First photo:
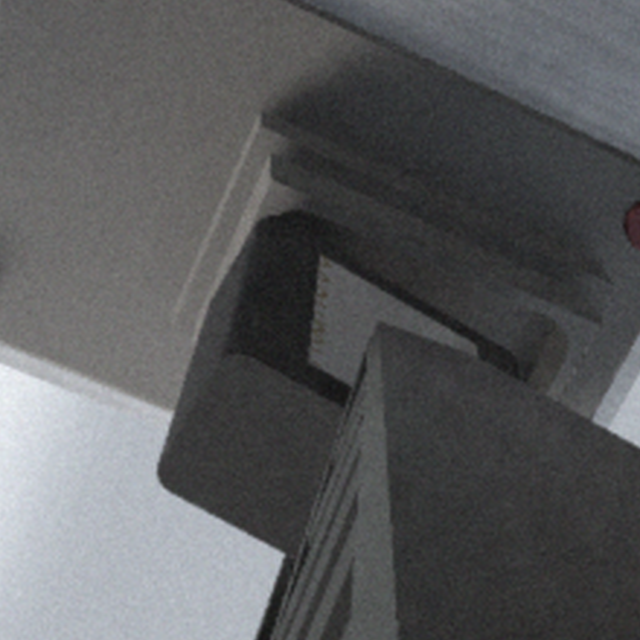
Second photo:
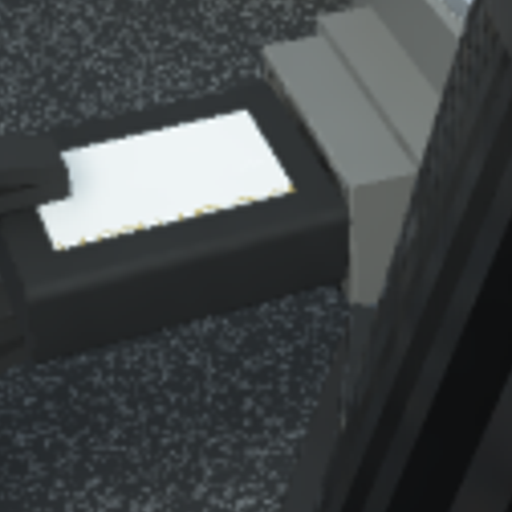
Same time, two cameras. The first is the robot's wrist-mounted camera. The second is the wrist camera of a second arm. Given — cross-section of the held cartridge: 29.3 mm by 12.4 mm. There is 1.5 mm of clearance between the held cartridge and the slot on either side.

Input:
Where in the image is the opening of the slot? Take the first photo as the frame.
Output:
[398, 335]
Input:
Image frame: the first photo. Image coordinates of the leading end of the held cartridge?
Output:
[364, 338]
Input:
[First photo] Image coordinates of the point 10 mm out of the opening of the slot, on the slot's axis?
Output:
[406, 372]
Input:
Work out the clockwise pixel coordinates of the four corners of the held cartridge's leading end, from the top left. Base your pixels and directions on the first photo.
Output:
[264, 207], [526, 360], [458, 461], [201, 316]
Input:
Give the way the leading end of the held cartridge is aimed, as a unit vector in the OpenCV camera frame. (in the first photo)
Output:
[0.01, -0.39, 0.92]
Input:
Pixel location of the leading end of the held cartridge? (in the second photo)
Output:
[305, 178]
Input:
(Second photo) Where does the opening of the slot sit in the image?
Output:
[305, 172]
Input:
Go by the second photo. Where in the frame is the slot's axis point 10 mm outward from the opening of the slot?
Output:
[232, 187]
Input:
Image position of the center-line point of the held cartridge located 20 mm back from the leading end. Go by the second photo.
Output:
[157, 214]
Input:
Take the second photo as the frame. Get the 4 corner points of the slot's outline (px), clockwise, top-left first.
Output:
[266, 63], [346, 190], [347, 289], [270, 156]
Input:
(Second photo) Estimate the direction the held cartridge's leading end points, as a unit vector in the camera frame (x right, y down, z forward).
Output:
[0.90, -0.23, 0.37]
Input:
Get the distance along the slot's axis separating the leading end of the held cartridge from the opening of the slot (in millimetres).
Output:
1.0
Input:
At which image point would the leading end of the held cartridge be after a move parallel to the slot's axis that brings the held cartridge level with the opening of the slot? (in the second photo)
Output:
[312, 176]
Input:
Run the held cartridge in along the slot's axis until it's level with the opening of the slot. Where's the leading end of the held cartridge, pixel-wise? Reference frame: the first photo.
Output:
[364, 335]
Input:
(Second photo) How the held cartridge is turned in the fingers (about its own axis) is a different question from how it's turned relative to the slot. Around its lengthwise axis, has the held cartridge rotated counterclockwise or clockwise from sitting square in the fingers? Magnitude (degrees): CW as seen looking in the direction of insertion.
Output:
10 degrees clockwise
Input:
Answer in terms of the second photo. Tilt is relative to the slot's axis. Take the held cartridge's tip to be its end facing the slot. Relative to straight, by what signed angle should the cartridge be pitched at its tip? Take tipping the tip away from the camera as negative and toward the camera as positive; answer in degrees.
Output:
+3°
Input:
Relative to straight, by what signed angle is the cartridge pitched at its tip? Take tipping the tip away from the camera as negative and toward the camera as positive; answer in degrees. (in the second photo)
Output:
-3°
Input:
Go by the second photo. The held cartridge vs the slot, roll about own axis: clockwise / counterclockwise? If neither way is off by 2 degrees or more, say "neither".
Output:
Clockwise
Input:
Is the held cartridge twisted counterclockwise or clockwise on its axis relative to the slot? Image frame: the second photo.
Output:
Clockwise
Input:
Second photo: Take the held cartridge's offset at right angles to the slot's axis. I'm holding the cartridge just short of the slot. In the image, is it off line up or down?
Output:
down
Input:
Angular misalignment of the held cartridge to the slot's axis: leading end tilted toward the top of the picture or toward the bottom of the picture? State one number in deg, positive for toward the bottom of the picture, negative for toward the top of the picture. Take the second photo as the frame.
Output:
-2
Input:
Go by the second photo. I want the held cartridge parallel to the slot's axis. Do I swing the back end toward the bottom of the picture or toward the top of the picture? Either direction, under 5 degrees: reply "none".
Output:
none
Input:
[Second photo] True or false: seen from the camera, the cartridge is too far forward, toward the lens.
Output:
True
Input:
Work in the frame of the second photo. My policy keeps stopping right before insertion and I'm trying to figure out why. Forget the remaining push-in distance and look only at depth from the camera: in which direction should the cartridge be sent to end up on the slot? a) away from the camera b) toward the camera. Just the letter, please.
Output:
a
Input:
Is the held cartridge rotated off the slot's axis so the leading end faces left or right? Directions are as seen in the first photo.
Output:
Right
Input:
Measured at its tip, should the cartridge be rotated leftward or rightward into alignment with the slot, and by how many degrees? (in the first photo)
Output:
Leftward, 3°
